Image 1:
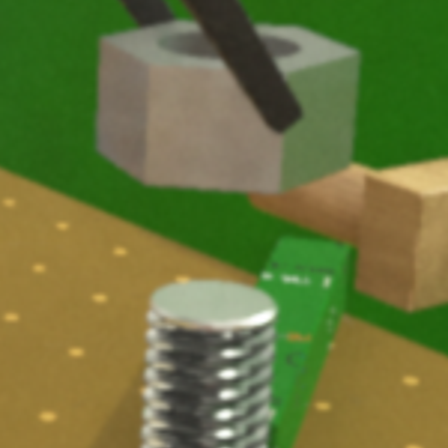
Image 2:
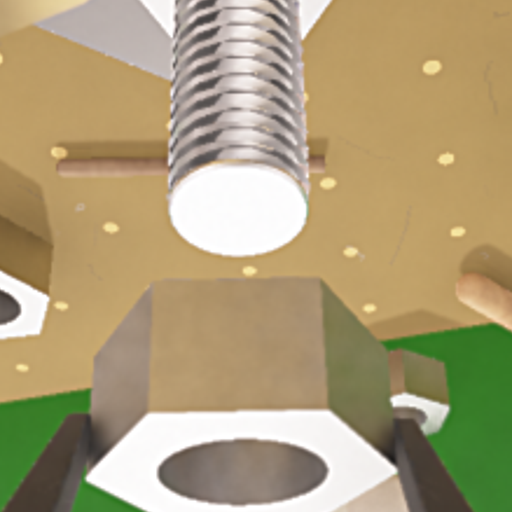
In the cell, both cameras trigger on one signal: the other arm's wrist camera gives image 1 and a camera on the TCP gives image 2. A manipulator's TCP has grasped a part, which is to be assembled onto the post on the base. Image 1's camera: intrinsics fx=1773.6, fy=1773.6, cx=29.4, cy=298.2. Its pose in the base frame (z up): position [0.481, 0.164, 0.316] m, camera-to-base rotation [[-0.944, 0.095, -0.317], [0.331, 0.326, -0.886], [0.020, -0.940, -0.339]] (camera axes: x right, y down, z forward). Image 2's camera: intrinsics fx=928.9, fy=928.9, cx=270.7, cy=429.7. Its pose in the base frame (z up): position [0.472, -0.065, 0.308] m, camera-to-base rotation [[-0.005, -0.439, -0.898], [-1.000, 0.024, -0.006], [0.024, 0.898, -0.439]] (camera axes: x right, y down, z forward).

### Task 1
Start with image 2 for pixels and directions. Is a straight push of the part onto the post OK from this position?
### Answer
Yes. It's lined up and straight, so slide it straight on.
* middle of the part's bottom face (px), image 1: [221, 160]
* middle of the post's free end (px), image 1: [213, 300]
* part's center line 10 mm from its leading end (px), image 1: [225, 93]
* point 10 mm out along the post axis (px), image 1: [216, 237]
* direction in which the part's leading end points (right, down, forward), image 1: [-0.02, 0.94, 0.34]
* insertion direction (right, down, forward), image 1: [-0.02, 0.94, 0.34]
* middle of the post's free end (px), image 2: [238, 214]
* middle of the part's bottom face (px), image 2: [240, 351]
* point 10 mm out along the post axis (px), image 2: [239, 274]
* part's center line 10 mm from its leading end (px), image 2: [241, 422]
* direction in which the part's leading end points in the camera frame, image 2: [-0.03, -0.90, 0.44]
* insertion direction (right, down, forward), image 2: [-0.02, -0.90, 0.44]
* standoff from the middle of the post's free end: 22 mm
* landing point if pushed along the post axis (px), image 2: [239, 214]
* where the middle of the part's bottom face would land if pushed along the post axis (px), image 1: [213, 300]
